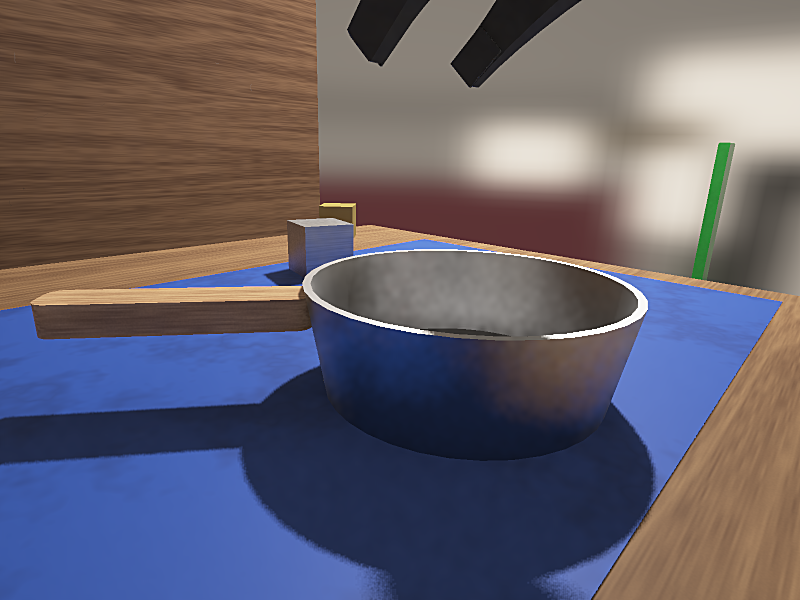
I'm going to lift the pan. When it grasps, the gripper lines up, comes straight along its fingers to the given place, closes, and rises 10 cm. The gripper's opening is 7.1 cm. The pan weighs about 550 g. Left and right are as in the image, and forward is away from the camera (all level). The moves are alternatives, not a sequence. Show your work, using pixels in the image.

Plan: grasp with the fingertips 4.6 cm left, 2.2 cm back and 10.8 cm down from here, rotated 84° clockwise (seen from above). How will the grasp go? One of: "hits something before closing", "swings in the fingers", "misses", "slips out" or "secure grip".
Open fingertips: (261, 292) and (379, 318)
Their height above the table: 3.5 cm
Way in: clear.
The fingers overlap it by 2.8 cm from their tips.
Width at the pads: 4.5 cm
Once gripped, the pads press on it about 15° from head-on.
Weight: about 550 g
Center of mass: (450, 346)
That's more twist than the pads can resist.
Answer: swings in the fingers

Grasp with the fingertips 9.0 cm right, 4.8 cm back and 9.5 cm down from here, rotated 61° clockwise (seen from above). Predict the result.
Open fingertips: (545, 296) and (723, 306)
Their height above the table: 4.9 cm
Way in: clear.
The fingers overlap it by 1.0 cm from their tips.
Width at the pads: 0.6 cm
Once gripped, the pads press on it about 15° from head-on.
Weight: about 550 g
Center of mass: (450, 346)
That's more twist than the pads can resist.
Answer: It swings in the fingers, since they grip too far from its center of mass.
